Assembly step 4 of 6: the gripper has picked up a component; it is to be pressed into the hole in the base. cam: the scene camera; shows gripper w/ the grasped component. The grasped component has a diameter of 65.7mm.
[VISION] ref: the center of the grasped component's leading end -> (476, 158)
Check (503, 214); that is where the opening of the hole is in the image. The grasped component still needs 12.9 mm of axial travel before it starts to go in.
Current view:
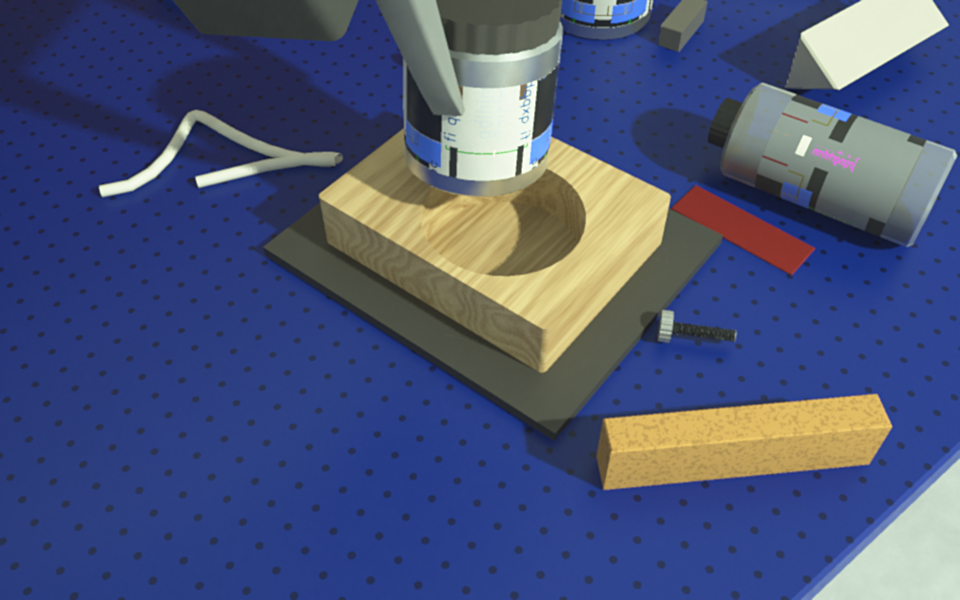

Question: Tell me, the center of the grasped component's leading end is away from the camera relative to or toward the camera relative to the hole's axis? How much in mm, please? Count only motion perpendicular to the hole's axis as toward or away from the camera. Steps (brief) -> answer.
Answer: Lower end at (476, 158), hole at (503, 214)
Gap along the axis ≈ 12.9 mm
Pushed straight in, it lands at (476, 179)
Its miss has a component of 35.4 px away from the camera
Scale that way ≈ 1.5 px/mm
Offset = 35.4 / 1.5 = 23.6 mm
Answer: Away, 23.6 mm
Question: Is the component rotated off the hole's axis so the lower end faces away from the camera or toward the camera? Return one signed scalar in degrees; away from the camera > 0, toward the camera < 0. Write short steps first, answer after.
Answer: If it were straight, the component would be seen about 49° from end-on
It's seen about 57° from end-on
Its upper end leans 57 - 49 = 8° away from the camera, so its lower end points toward the camera
Answer: -8
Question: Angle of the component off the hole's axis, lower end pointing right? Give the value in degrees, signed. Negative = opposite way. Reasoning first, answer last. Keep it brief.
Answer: Lower end at (476, 158)
50 mm back along its center line: (481, 57)
If it were straight, that would be at (475, 66)
The difference has a component of 6.1 px right
At about 2.38 px/mm, that's 6.1 / 2.38 = 2.6 mm
Its upper end leans asin(2.6 / 50) = 3° that way, so its lower end points left
Answer: -3
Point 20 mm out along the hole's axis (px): (504, 181)
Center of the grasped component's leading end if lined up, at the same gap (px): (503, 193)
